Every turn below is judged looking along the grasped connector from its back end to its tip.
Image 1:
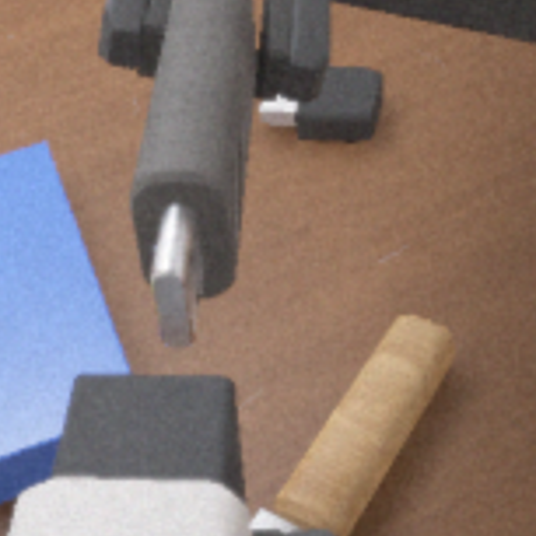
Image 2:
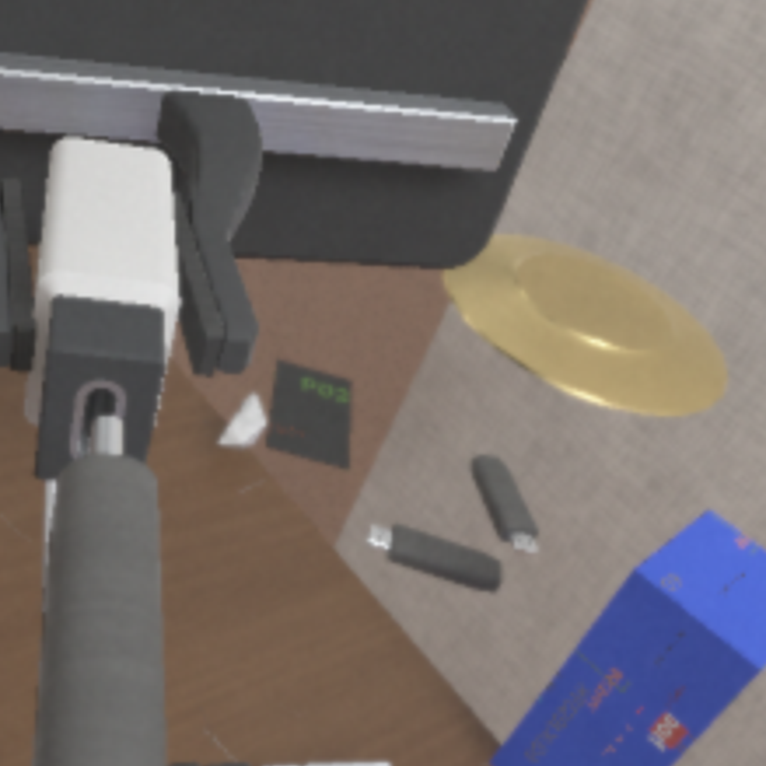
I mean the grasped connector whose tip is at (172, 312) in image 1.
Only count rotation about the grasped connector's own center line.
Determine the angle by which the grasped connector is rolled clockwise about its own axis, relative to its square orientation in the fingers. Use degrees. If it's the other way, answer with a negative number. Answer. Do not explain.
15
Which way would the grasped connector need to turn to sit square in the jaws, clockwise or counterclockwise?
counterclockwise
